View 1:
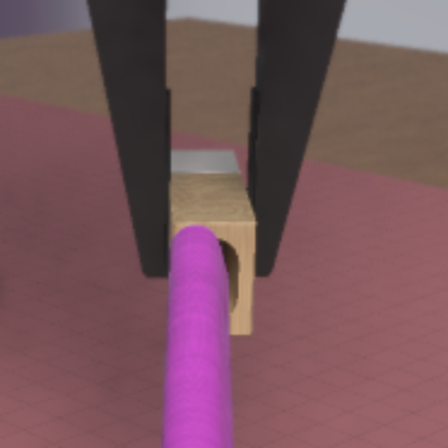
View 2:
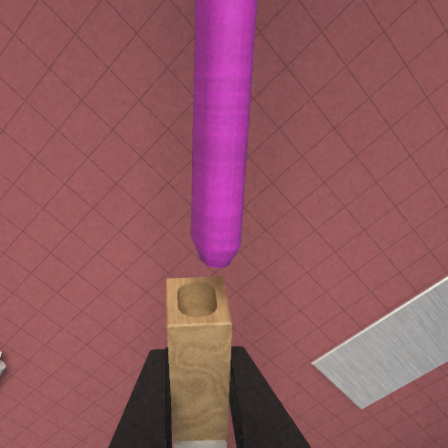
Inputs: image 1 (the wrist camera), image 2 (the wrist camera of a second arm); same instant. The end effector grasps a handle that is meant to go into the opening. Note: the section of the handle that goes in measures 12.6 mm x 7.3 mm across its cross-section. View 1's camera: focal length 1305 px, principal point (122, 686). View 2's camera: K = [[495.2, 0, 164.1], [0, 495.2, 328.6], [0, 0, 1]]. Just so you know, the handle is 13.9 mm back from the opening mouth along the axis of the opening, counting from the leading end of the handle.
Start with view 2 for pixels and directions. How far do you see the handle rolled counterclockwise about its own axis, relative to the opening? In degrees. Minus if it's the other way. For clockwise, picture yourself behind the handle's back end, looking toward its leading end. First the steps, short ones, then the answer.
Across its leading end, its midline runs from (203, 262) to (225, 259)
Matched to the opening, that would run from (202, 261) to (225, 261)
So it's rolled about 16° counterclockwise
Answer: +16

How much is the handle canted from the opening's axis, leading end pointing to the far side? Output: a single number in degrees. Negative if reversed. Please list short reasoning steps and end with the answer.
If it were straight, the handle would be seen about 60° from end-on
It's seen about 70° from end-on
Its back end leans 70 - 60 = 10° to the far side, so its leading end points to the near side
Answer: -10

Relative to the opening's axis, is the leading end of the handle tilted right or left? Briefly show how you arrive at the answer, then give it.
Leading end at (214, 261)
30 mm back along its center line: (221, 82)
If it were straight, that would be at (216, 87)
The difference has a component of 5.8 px right
At about 6.46 px/mm, that's 5.8 / 6.46 = 0.9 mm
Its back end leans asin(0.9 / 30) = 2° that way, so its leading end points left
Answer: Left

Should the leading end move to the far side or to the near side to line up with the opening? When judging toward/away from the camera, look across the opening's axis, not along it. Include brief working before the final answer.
View 2: leading end at (214, 261), opening at (196, 298)
View 1: leading end at (199, 253), opening at (212, 281)
Let g be the gap along the axis, d the offset away from view 2's camera, and s the offset to the right in view 2
s ≈ 3.5 mm
In view 2 it looks 7.0 mm out along the axis: 0.83 g + 0.56 d - 0.01 s = 7.0
In view 1 it looks -4.4 mm out along the axis: 0.28 g + 0.92 d - 0.26 s = -4.4
Solving: g = 13.9 mm, d = -8.0 mm
Answer: Far side
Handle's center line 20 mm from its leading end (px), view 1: (199, 316)
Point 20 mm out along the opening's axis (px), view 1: (219, 319)
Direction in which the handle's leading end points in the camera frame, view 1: [0.05, -0.68, 0.73]
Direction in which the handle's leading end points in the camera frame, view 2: [0.01, 0.89, 0.46]
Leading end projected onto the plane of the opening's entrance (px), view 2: (213, 320)
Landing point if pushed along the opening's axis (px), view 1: (195, 229)

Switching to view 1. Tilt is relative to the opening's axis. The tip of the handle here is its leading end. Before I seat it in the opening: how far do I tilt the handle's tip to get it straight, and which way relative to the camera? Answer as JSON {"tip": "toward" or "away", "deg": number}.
{"tip": "away", "deg": 9}
